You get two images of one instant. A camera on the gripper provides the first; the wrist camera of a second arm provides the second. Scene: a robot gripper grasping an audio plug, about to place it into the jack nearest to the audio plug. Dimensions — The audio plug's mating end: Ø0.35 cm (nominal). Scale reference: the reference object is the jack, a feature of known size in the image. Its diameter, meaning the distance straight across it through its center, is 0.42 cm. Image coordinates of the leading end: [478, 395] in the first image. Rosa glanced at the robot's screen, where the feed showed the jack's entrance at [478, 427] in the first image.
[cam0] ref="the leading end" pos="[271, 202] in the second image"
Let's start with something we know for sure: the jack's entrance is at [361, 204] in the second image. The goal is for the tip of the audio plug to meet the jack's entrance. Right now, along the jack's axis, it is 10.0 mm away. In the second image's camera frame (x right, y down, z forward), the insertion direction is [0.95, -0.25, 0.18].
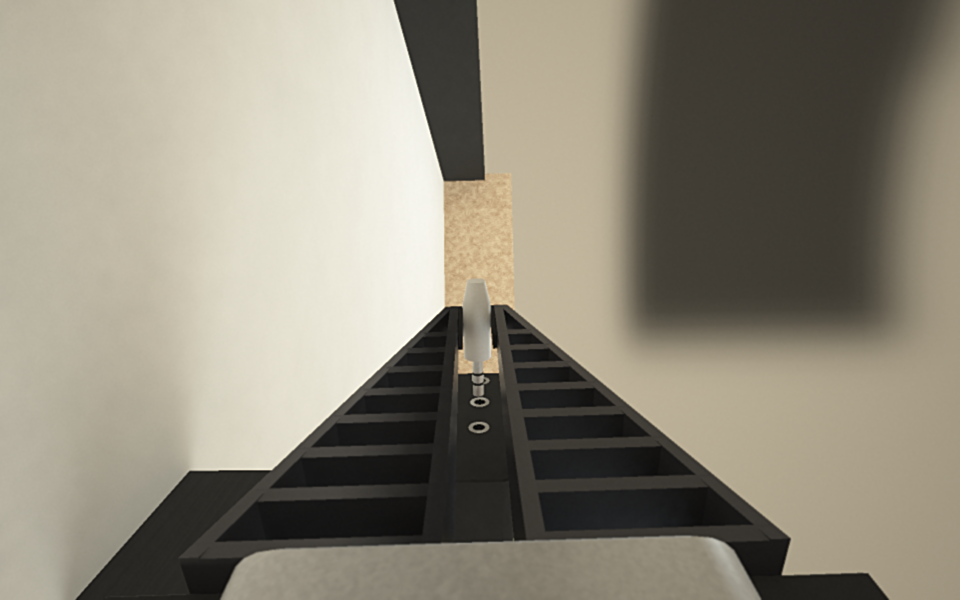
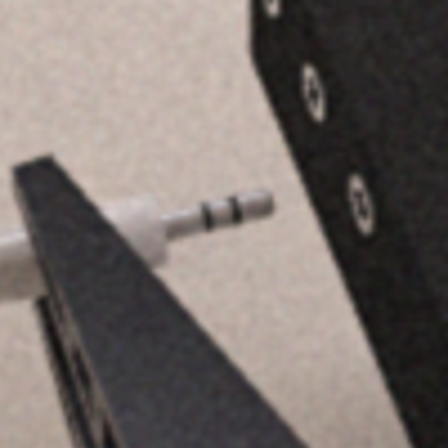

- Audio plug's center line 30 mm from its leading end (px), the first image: [476, 309]
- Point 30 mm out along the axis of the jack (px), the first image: [476, 343]
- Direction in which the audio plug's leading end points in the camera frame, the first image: [0.02, 0.96, 0.29]
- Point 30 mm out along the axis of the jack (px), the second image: [117, 265]
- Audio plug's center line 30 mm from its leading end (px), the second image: [25, 261]
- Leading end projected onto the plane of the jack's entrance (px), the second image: [351, 182]
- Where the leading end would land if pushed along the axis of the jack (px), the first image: [479, 422]
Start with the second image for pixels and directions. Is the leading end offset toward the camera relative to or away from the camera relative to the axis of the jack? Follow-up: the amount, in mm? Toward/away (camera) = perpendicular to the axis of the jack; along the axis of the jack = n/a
Away, 2.0 mm
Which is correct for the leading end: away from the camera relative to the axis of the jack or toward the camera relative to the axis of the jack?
Away
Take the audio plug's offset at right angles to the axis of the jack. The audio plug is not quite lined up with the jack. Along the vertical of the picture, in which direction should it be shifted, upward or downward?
Downward
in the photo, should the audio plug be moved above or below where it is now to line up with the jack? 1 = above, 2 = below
2
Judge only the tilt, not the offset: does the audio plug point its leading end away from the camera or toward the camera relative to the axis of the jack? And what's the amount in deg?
0 degrees
